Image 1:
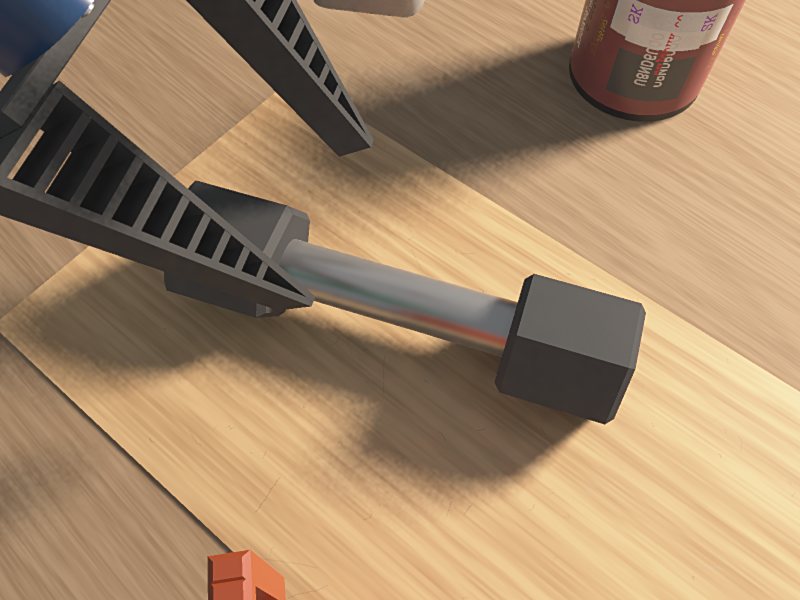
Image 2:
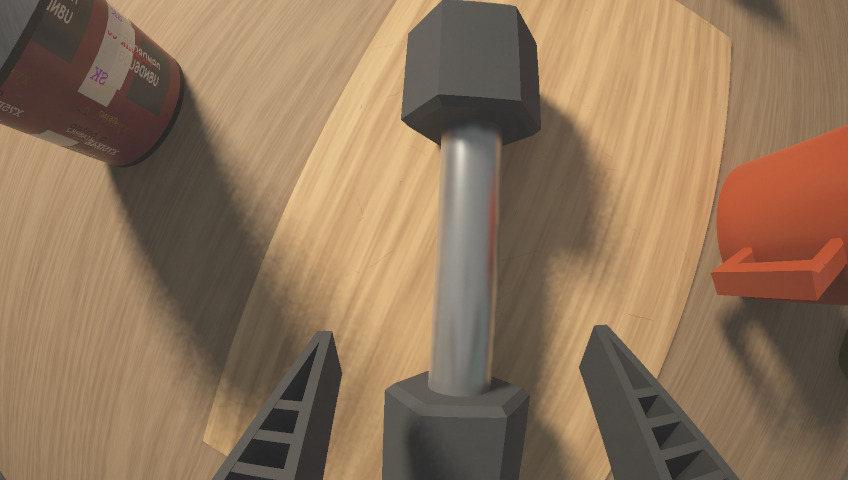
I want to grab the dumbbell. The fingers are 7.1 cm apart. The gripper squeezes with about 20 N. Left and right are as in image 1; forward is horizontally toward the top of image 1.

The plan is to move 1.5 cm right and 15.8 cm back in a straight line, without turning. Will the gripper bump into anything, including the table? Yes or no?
Yes
